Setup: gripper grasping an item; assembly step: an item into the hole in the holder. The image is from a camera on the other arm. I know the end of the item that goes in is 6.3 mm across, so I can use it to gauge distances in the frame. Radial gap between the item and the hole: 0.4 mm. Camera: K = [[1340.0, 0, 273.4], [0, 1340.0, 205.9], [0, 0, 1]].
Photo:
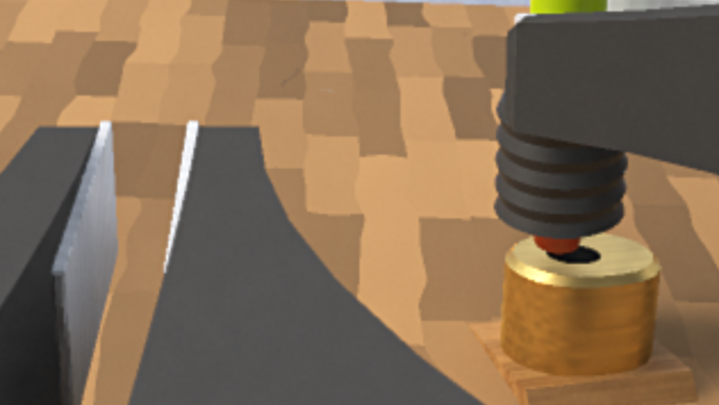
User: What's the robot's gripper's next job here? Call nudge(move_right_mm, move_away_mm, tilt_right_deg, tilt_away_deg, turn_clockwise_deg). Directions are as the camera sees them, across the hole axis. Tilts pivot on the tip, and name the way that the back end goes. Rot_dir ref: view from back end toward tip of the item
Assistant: nudge(2.3, 1.9, 1, 9, 0)
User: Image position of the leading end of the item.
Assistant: [557, 242]
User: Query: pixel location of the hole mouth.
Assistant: [573, 254]
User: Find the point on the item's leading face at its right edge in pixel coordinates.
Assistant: [580, 243]
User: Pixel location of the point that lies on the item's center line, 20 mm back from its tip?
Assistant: [563, 107]
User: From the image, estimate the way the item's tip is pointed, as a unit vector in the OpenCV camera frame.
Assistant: [0.06, 0.88, 0.47]
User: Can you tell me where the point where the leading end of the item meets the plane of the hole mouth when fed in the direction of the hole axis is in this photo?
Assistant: [556, 258]
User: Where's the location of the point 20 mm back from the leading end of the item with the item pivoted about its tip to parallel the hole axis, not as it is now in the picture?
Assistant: [567, 100]
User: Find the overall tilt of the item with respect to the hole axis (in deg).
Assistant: 9
